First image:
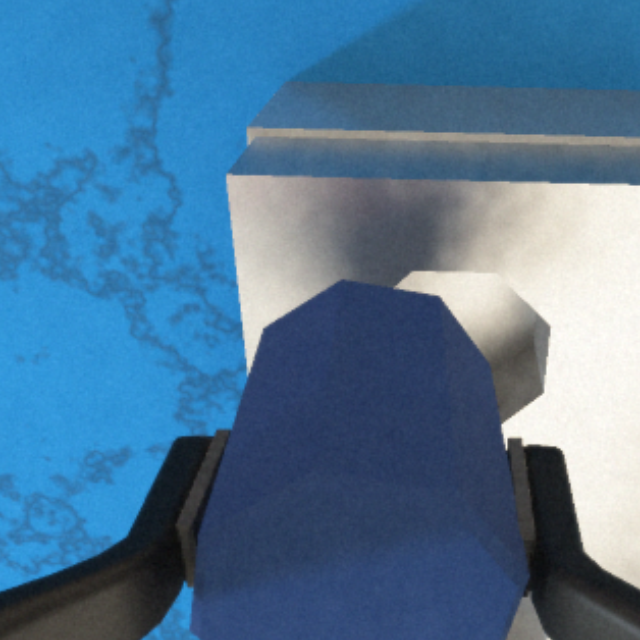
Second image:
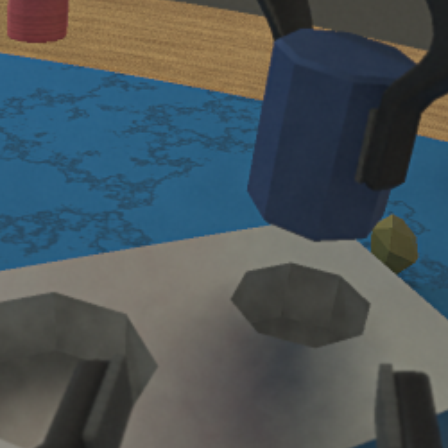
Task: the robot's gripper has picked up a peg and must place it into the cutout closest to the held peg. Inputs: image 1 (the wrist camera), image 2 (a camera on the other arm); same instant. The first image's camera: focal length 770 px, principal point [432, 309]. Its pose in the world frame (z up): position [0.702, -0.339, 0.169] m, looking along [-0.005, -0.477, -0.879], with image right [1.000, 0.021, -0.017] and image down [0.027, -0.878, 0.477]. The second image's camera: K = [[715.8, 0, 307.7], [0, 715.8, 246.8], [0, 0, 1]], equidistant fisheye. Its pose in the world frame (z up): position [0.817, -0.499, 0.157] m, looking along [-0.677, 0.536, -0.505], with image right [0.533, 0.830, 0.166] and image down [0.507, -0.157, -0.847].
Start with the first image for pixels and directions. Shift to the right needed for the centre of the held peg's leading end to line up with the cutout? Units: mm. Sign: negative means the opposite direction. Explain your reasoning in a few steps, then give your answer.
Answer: Leading end at [371, 380], cutout at [451, 358]
Gap along the axis ≈ 18.9 mm
Pushed straight in, it lands at [381, 317]
Its miss has a component of 73.2 px to the left
Scale that way ≈ 5.94 px/mm
Offset = 73.2 / 5.94 = 12.3 mm
=> 12.3
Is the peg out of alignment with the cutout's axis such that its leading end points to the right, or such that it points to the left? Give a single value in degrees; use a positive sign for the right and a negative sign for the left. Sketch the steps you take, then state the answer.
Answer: Leading end at [371, 380]
30 mm back along its center line: [361, 532]
If it were straight, that would be at [347, 532]
The difference has a component of 14.2 px to the right
At about 9.08 px/mm, that's 14.2 / 9.08 = 1.6 mm
Its rear end leans asin(1.6 / 30) = 3° that way, so its leading end points to the left
=> -3
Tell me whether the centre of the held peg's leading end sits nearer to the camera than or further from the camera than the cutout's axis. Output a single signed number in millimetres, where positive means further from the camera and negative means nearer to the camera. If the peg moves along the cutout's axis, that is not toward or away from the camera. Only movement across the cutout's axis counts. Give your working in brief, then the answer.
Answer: The first image: leading end at [371, 380], cutout at [451, 358]
The second image: leading end at [314, 206], cutout at [302, 302]
Let g be the gap along the axis, d the offset away from the first image's camera, and s the offset to the right in the first image
s ≈ -12.3 mm
In the first image it looks 3.1 mm out along the axis: 0.53 g + 0.84 d + 0.07 s = 3.1
In the second image it looks 23.6 mm out along the axis: 0.82 g - 0.34 d - 0.46 s = 23.6
Solving: g = 18.9 mm, d = -7.2 mm
=> -7.2
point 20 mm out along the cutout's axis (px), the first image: [452, 430]
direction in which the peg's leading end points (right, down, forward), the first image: [-0.04, -0.48, 0.88]
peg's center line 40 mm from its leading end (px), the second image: [350, 55]
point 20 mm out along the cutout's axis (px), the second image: [316, 231]
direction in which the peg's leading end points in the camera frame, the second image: [-0.19, 0.82, 0.54]
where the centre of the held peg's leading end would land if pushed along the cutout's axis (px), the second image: [302, 270]
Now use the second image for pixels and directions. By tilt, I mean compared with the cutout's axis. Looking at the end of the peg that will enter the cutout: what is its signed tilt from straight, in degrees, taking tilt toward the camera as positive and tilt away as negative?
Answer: -2°
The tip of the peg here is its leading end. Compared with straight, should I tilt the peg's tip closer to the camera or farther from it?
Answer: Closer to the camera.
